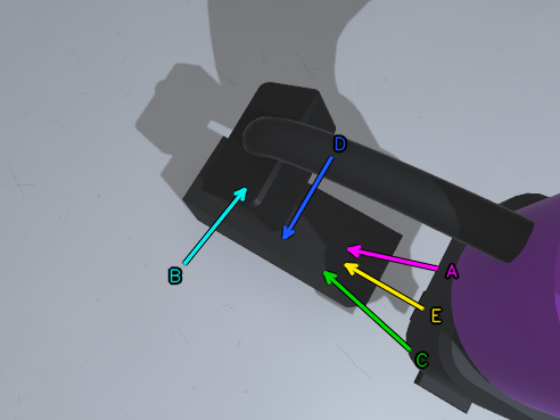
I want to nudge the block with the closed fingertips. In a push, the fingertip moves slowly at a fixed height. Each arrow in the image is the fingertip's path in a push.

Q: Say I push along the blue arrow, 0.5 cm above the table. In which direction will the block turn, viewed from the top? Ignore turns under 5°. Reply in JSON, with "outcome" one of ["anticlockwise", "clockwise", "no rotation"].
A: {"outcome": "no rotation"}
